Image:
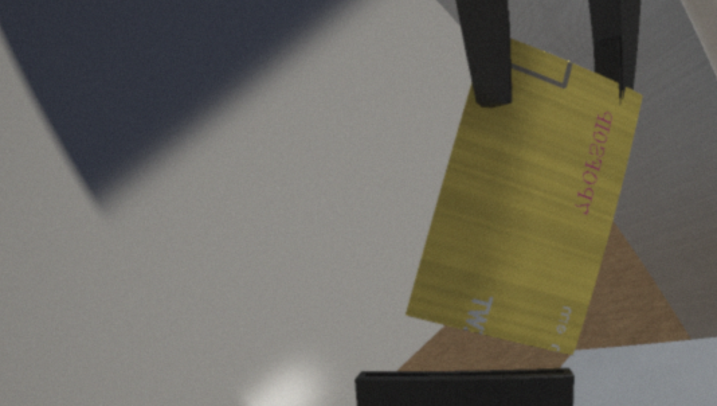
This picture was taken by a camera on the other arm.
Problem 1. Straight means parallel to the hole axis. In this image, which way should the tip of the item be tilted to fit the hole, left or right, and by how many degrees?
Right, 18 degrees

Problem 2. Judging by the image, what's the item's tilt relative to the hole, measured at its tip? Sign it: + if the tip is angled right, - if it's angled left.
-18°

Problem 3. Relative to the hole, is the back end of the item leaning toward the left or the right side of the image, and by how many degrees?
Toward the right side, 18 degrees

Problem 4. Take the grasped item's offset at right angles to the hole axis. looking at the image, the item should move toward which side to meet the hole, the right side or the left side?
the left side

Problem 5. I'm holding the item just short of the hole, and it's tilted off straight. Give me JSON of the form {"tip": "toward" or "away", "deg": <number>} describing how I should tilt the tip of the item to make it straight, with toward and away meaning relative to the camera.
{"tip": "away", "deg": 3}

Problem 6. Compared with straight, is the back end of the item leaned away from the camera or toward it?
Away from the camera

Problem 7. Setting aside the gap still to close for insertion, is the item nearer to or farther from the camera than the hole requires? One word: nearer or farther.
farther

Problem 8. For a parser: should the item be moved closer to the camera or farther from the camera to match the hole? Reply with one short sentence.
It should be moved closer to the camera.

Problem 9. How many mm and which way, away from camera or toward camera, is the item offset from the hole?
9.5 mm away from the camera.
